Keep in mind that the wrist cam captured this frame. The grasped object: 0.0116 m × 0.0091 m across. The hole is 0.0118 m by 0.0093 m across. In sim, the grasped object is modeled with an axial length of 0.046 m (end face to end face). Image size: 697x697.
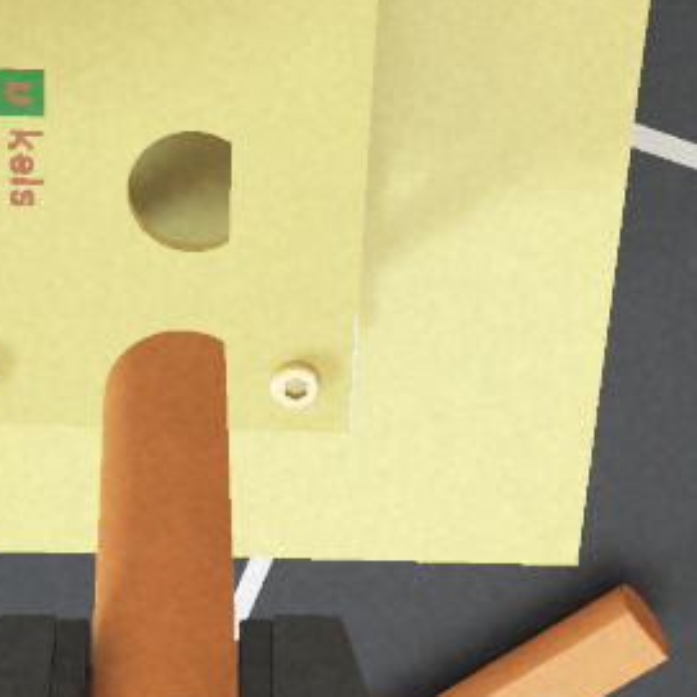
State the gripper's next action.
Move the grasped object 3.9 mm away from the camera. Then push it straight in.
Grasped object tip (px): (181, 397)
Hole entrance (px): (192, 192)
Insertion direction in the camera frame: [0.00, -0.59, 0.81]
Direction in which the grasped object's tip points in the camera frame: [-0.03, -0.60, 0.80]
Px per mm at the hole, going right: 11.1
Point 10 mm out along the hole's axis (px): (190, 242)
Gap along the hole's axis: 43.4 mm
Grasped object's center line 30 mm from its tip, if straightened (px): (170, 628)
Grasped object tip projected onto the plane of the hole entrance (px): (191, 152)
